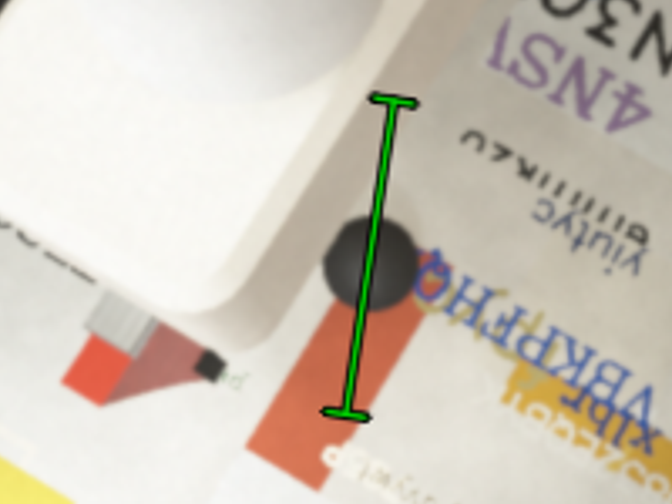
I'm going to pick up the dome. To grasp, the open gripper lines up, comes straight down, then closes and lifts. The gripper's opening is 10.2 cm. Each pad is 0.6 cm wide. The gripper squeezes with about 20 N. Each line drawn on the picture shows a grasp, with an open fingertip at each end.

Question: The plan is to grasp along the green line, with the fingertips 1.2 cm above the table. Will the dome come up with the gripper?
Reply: No
